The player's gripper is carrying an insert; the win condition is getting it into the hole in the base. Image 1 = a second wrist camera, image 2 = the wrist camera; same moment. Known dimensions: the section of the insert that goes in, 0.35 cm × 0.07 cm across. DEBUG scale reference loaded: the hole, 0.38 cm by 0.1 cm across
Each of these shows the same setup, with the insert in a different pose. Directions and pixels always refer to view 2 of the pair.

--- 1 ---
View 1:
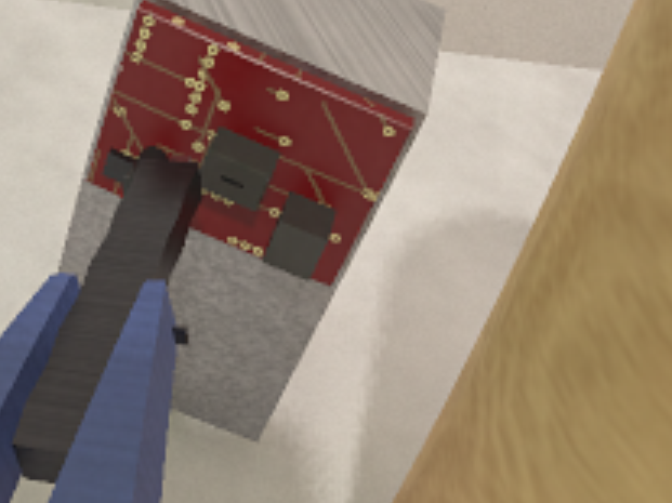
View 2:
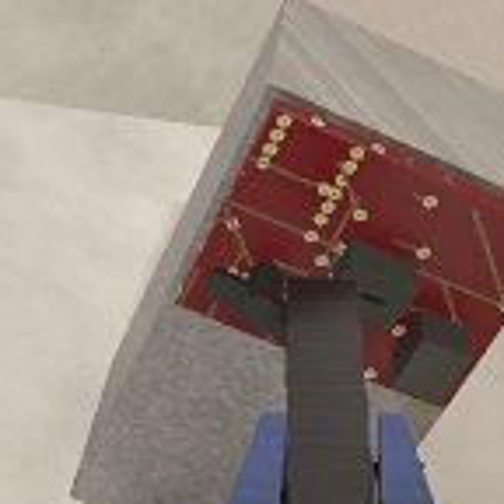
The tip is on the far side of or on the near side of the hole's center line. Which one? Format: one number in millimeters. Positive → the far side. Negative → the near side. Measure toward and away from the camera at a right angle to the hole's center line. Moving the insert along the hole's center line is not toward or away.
-4.6
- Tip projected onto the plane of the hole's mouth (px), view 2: x=319, y=270

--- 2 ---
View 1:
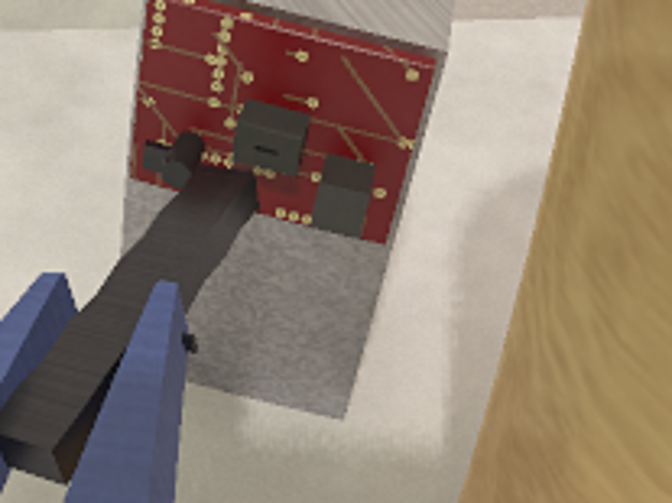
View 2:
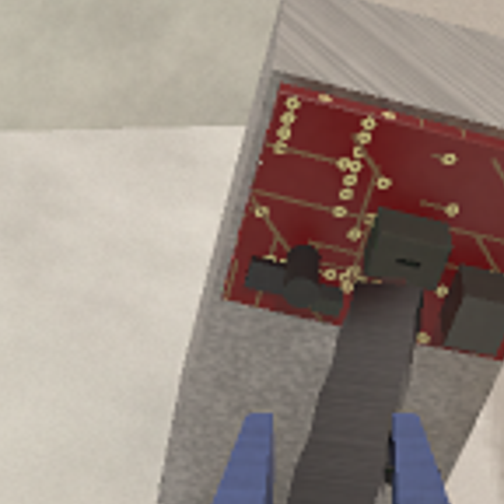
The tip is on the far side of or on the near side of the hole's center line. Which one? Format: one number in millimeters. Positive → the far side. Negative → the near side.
-0.9
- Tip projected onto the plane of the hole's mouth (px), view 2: x=392, y=259
